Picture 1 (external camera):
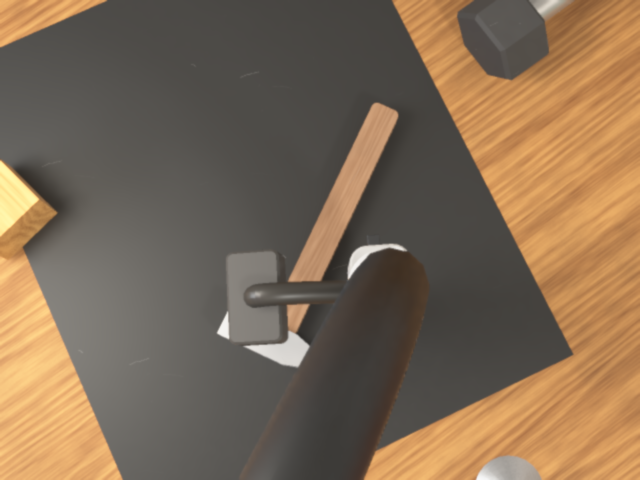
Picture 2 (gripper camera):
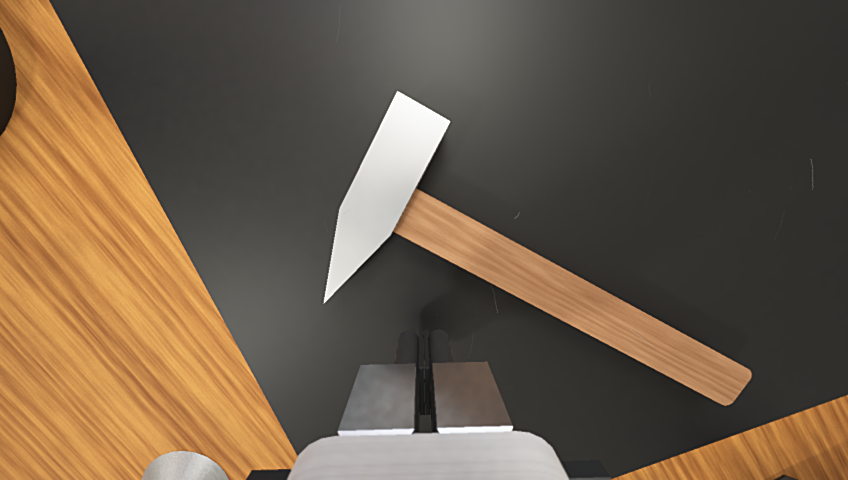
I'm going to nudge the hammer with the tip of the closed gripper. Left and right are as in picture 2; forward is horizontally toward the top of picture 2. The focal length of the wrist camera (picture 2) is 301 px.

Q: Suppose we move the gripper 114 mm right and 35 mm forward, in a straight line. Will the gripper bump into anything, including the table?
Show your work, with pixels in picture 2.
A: Path of the gripper's tip: (423, 348) to (658, 279)
Height above the table: 14 mm to 14 mm
After 46 mm, a finger hits the hammer at (538, 307).
Answer: Yes.

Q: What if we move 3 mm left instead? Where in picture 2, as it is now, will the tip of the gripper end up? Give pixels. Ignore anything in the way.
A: (417, 348)

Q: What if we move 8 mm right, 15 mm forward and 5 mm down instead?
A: (439, 314)

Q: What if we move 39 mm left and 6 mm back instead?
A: (345, 360)
